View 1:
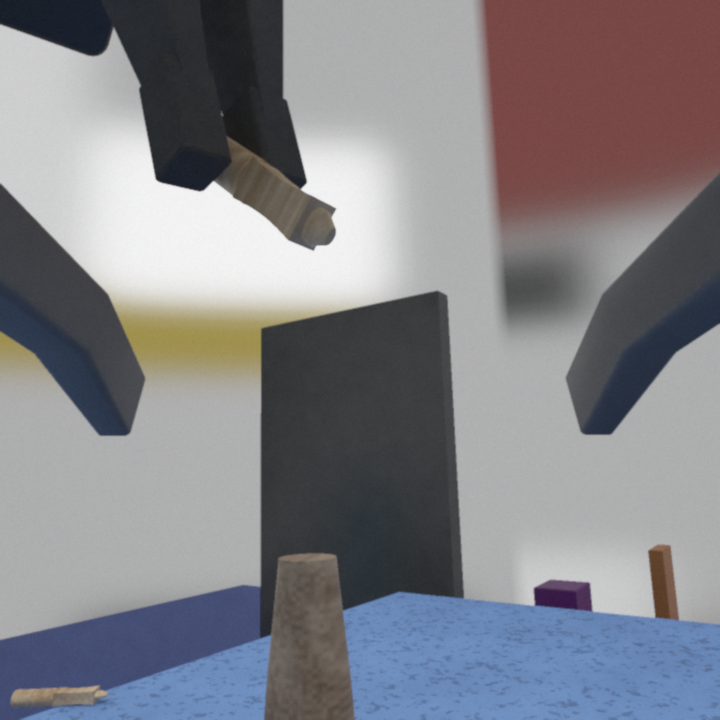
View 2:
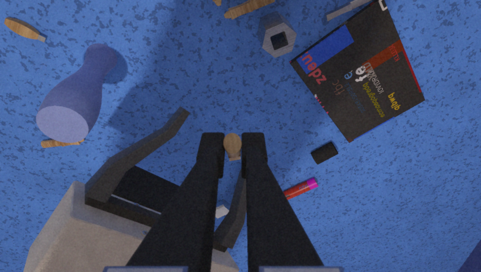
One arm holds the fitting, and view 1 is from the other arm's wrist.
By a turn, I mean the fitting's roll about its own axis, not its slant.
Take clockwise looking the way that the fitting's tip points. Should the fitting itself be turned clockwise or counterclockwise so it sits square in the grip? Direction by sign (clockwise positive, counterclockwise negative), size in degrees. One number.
9.7
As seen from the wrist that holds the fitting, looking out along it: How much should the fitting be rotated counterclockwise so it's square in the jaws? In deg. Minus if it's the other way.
-9.7
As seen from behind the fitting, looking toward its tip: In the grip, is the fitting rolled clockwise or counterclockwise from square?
counterclockwise
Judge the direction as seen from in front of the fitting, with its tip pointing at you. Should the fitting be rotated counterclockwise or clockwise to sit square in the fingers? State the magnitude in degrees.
counterclockwise, 9.7 deg
